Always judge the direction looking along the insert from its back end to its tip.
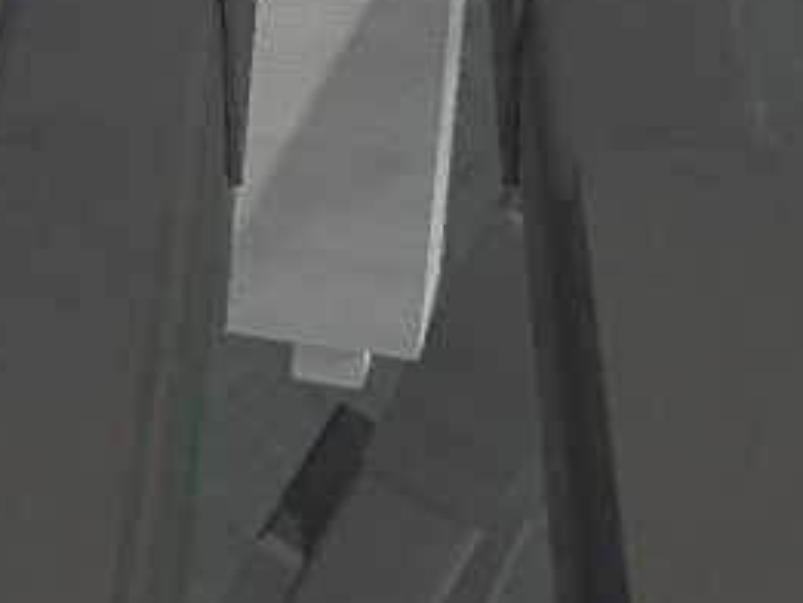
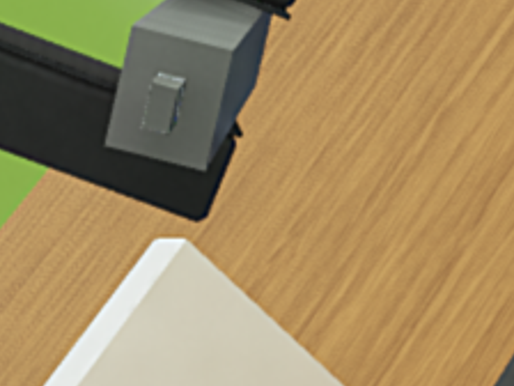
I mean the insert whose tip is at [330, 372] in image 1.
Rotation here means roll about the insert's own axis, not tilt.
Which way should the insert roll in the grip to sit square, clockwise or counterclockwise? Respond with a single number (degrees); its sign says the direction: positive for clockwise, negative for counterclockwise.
-9

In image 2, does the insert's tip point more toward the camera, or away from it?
toward

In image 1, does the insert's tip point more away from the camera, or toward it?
away
